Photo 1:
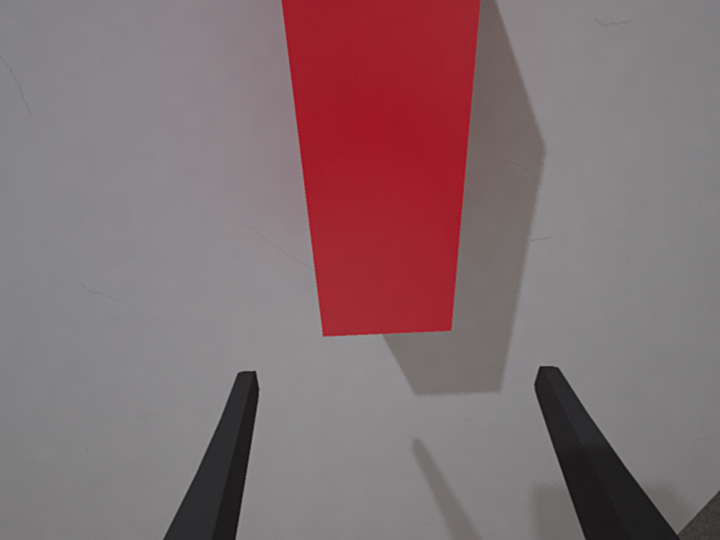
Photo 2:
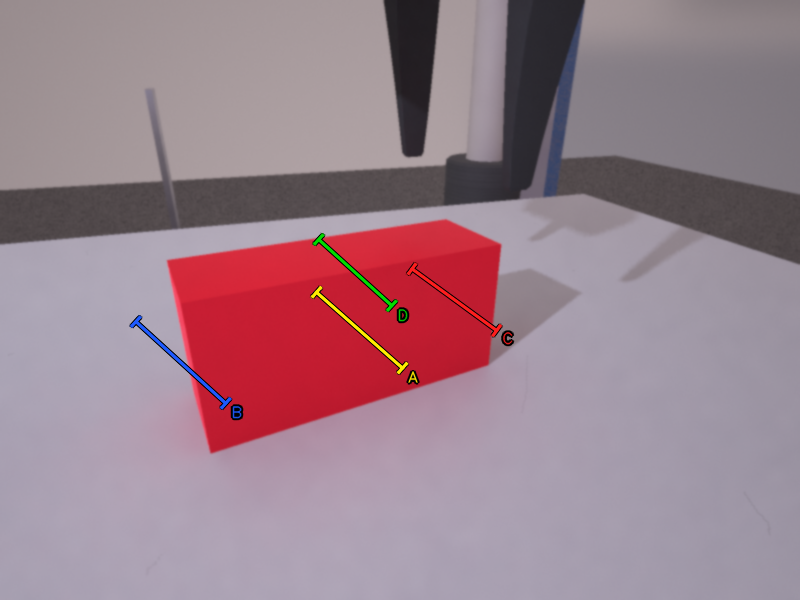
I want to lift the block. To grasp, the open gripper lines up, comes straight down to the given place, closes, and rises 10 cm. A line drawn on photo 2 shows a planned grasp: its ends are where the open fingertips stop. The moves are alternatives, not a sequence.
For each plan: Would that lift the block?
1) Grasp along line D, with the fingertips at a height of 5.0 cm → Yes
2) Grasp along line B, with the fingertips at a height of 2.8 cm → No
